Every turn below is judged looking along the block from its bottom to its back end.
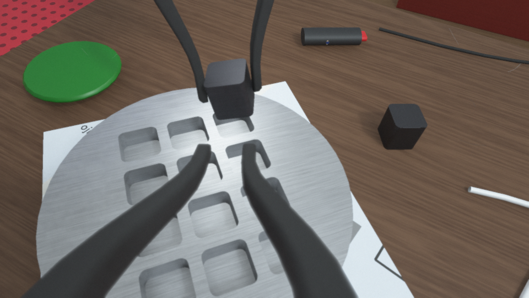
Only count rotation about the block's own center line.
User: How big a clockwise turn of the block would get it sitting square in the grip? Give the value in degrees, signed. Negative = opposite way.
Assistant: +23
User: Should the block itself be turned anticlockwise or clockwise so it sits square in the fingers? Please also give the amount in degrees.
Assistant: 23° clockwise
